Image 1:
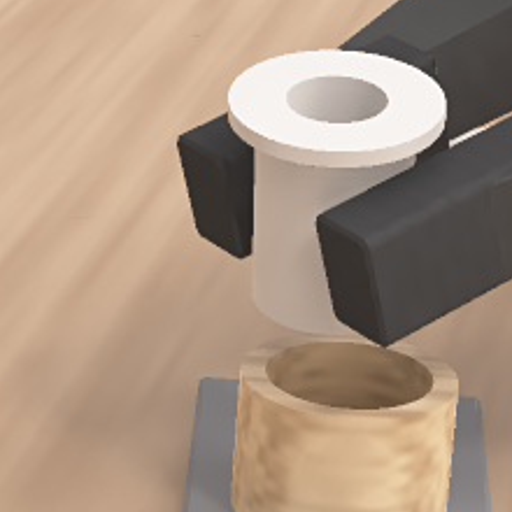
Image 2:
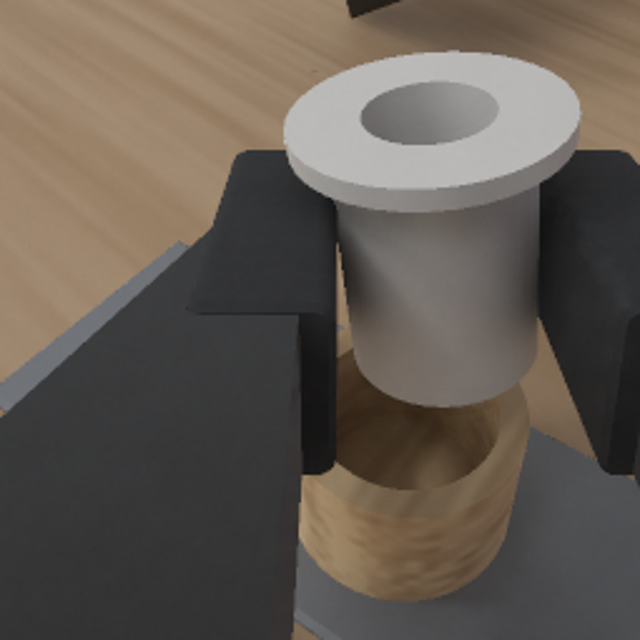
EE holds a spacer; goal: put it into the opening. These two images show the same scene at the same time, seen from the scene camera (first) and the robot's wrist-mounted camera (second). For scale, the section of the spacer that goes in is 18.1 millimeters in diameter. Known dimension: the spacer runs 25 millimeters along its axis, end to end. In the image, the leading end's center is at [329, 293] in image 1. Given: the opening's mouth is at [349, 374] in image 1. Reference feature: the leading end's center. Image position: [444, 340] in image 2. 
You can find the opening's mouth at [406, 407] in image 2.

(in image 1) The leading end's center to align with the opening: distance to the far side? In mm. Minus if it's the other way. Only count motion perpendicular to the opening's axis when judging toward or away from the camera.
-2.0
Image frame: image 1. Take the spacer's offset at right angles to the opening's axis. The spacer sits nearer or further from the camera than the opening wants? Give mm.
Further, 2.0 mm.
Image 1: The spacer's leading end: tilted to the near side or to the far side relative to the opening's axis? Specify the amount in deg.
Far side, 10°
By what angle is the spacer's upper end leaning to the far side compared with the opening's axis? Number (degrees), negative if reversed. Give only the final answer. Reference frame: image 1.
-10
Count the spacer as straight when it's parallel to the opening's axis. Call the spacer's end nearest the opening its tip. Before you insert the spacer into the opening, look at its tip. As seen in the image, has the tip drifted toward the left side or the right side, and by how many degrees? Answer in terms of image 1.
The right side, 2 degrees
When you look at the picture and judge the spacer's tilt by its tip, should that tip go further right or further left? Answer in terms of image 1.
The tip should go further left.
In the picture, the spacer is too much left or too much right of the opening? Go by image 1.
Too much left
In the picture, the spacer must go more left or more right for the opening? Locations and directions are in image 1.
More right
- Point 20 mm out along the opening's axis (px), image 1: [363, 212]
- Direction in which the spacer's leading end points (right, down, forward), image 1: [-0.03, 0.89, 0.45]
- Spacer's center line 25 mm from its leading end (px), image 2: [429, 114]
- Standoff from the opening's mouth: 9.1 mm
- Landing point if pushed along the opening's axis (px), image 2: [438, 397]
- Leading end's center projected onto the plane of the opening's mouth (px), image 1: [324, 365]
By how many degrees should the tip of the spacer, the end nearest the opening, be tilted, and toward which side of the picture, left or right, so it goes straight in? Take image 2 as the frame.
8° to the left
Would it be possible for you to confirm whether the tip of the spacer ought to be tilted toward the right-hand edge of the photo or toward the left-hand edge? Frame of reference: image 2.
It ought to be tilted toward the left-hand edge.
